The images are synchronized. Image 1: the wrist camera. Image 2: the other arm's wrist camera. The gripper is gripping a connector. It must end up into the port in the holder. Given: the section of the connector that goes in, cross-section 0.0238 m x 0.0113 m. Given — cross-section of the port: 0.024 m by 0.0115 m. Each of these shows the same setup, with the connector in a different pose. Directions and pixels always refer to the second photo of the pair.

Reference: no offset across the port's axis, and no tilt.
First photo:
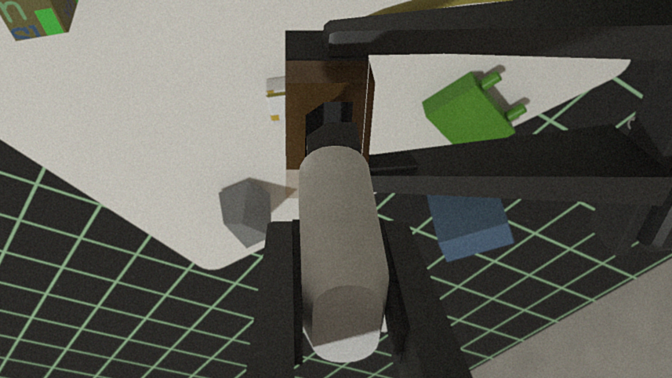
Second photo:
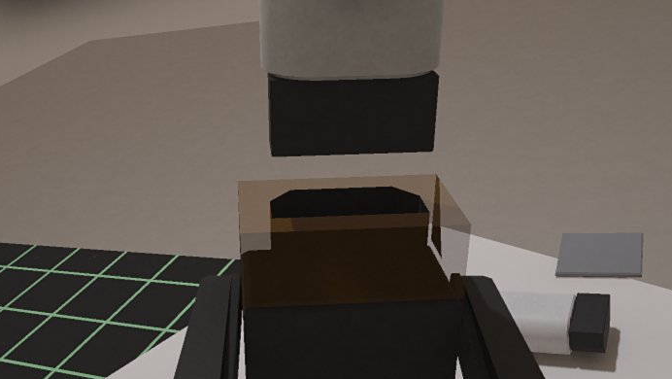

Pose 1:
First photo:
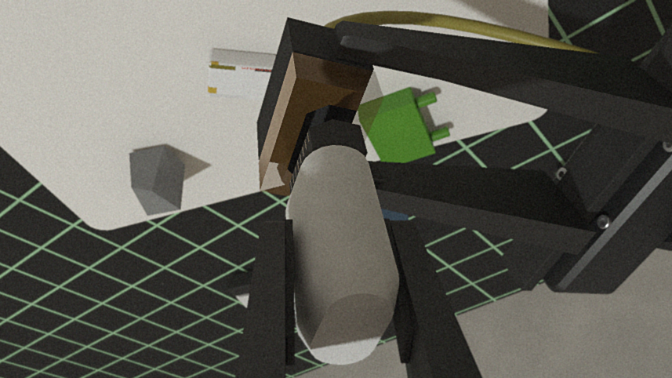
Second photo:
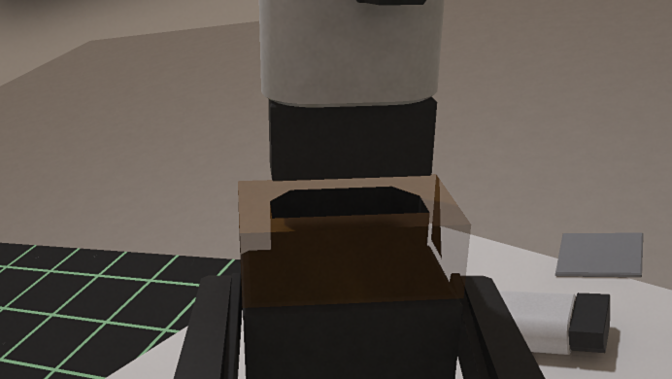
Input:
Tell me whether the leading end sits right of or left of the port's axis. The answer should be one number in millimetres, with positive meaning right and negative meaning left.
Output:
0

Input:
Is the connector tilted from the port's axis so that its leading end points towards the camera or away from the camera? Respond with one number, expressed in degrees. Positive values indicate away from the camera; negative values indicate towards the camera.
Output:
0.0
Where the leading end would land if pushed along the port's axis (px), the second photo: (346, 201)
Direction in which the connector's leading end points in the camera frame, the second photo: [0.01, 0.89, 0.45]

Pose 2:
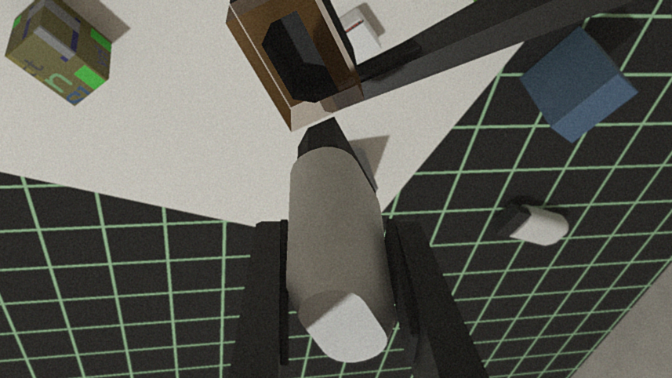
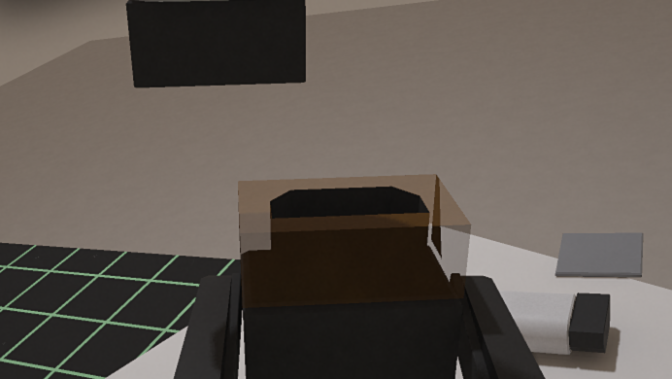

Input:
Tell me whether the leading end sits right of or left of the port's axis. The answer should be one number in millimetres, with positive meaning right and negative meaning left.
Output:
-19

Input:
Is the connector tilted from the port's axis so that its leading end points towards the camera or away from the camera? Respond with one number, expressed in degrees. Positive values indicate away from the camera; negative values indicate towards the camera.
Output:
-2.1
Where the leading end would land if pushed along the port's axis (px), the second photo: (227, 205)
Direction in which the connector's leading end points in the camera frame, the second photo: [0.02, 0.91, 0.41]
